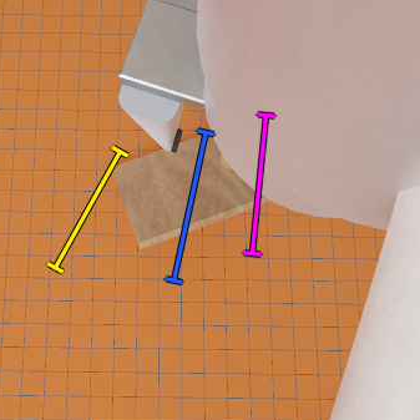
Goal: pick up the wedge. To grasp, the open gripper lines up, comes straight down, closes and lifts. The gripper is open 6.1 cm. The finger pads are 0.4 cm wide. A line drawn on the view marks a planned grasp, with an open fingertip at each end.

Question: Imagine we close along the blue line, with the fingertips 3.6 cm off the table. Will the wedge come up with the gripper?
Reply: No.
